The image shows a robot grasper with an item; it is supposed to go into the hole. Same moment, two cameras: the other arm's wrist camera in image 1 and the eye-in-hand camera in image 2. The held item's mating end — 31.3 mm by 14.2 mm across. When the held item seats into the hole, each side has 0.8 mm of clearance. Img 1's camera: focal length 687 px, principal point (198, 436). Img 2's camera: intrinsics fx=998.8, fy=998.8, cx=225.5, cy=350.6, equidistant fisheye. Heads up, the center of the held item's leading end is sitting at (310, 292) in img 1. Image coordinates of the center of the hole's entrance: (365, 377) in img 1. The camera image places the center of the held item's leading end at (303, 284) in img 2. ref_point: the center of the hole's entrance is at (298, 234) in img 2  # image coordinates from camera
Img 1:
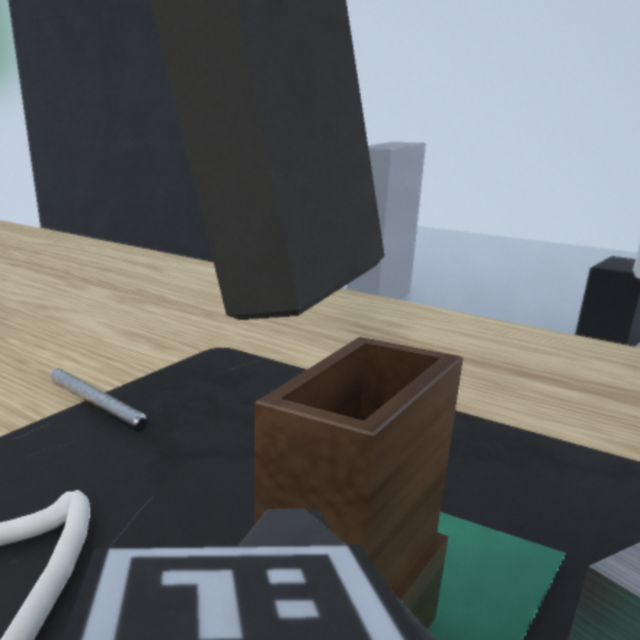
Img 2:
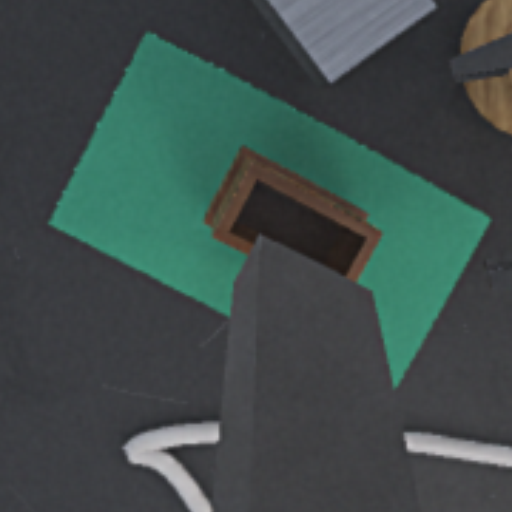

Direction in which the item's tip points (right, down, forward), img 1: [0.25, 0.90, 0.37]
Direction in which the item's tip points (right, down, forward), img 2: [0.04, -0.44, 0.89]
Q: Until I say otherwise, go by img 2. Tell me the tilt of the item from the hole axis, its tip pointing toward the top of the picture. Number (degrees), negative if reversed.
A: +13
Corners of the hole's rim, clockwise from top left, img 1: (280, 398), (365, 342), (440, 357), (364, 420)
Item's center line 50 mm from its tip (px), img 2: (309, 379)
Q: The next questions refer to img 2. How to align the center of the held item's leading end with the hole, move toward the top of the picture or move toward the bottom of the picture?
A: Up
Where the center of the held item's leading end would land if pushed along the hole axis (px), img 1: (307, 375)
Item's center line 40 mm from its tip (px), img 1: (261, 38)
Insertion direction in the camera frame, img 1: [0.04, 0.88, 0.46]
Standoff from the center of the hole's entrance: 16 mm
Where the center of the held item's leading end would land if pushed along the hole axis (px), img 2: (297, 274)
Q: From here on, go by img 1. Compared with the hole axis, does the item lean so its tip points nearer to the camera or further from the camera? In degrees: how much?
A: Nearer, 3°
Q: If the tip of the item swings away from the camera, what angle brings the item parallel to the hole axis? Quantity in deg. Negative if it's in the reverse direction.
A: +3
